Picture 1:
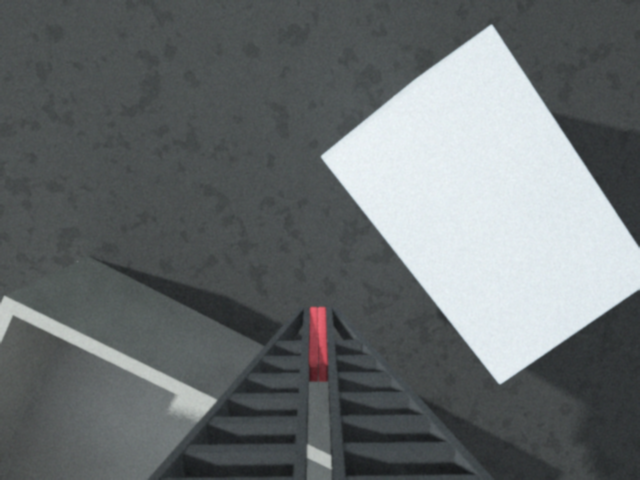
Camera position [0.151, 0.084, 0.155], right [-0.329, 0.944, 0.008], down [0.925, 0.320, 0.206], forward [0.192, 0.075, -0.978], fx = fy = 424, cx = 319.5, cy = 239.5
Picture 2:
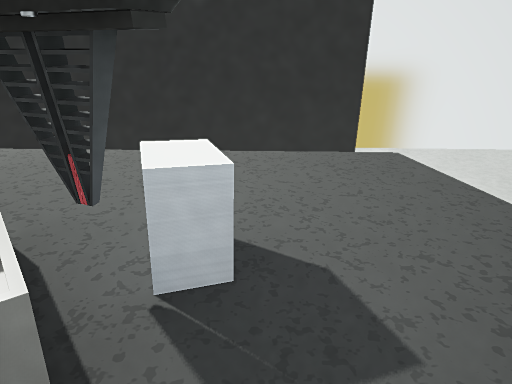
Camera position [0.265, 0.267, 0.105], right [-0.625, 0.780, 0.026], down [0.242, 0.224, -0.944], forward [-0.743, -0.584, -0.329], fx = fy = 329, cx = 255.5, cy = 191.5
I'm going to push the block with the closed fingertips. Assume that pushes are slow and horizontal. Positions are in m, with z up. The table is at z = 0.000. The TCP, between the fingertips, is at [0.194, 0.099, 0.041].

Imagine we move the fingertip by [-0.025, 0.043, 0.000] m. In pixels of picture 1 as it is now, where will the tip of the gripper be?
[490, 283]

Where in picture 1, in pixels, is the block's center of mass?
[448, 202]

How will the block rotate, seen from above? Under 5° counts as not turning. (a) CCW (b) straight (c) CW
a
